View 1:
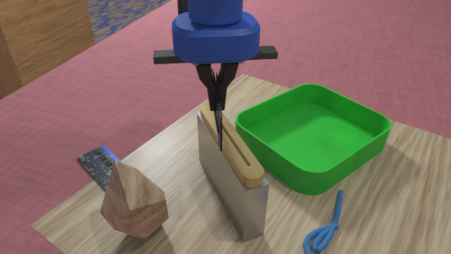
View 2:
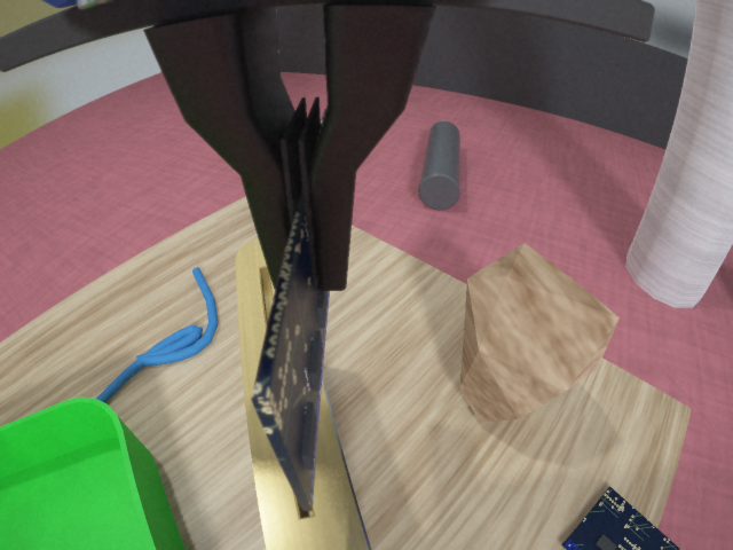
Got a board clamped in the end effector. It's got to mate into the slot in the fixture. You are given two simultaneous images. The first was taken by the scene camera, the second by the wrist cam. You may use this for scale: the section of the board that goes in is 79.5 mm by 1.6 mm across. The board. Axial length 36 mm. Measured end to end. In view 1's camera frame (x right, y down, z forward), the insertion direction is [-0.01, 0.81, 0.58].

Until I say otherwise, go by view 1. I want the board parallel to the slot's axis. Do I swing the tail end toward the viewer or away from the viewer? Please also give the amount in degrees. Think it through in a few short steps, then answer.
If it were straight, the board would be seen about 55° from end-on
It's seen about 55° from end-on
Its tail end leans 55 - 55 = 0°
Answer: 0°
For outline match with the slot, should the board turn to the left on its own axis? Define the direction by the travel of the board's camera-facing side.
no
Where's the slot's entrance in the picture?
(230, 138)
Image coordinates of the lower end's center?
(216, 123)
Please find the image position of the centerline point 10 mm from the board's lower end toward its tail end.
(216, 114)
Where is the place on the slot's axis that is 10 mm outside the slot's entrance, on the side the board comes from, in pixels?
(231, 129)
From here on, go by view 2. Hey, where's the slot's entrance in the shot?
(277, 364)
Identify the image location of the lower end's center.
(322, 330)
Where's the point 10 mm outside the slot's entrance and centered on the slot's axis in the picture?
(270, 339)
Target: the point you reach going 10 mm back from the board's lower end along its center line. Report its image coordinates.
(319, 297)
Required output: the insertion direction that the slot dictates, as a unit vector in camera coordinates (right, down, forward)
[0.00, 0.76, 0.66]
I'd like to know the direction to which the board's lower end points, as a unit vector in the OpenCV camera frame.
[0.00, 0.75, 0.66]
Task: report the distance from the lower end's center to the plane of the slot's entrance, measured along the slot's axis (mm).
16.2 mm
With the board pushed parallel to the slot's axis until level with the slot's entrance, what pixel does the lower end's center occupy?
(327, 373)
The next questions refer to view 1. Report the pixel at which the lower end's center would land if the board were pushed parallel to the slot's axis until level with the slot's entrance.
(216, 137)
